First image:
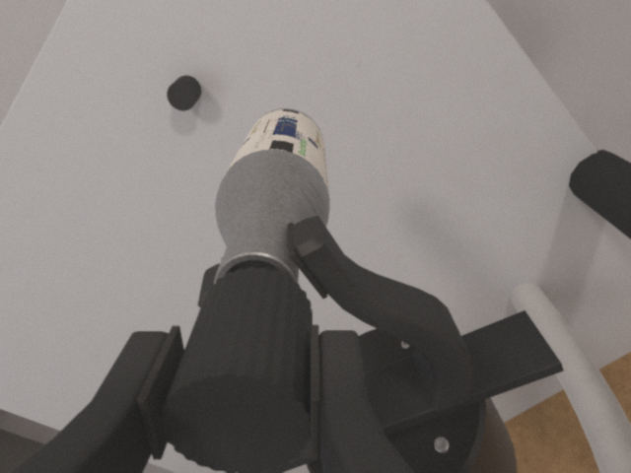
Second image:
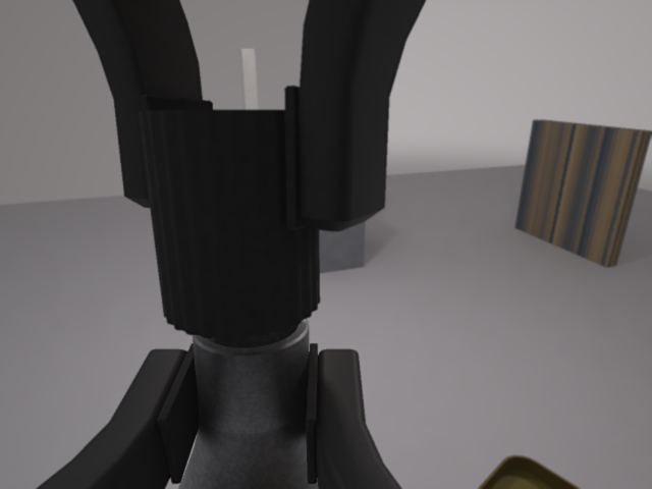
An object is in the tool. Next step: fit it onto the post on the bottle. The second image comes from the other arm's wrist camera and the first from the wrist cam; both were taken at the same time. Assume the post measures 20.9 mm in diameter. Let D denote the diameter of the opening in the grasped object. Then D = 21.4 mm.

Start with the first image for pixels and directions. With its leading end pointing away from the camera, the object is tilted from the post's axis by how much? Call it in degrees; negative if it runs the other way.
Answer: -1
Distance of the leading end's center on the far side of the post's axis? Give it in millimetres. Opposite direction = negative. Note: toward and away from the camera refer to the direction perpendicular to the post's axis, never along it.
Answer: 2.5
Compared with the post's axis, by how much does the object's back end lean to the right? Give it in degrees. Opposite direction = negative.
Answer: 0
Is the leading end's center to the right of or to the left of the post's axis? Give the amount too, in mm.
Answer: right, 1.6 mm
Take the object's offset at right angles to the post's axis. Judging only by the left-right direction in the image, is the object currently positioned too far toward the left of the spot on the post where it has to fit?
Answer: No
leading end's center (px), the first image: [257, 312]
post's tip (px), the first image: [255, 289]
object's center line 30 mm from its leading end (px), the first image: [237, 422]
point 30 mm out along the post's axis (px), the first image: [235, 383]
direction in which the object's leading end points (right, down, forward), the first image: [-0.01, -0.48, 0.88]
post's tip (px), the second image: [251, 324]
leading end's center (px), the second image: [244, 301]
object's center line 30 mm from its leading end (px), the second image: [232, 119]
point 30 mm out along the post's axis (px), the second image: [243, 156]
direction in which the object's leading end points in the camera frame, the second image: [0.01, 0.96, 0.28]
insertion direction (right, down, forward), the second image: [0.00, 0.96, 0.26]
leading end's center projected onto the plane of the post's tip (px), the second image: [246, 332]
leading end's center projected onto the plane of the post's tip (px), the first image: [260, 298]
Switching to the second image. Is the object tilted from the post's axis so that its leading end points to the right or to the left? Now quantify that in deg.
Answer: right, 1°
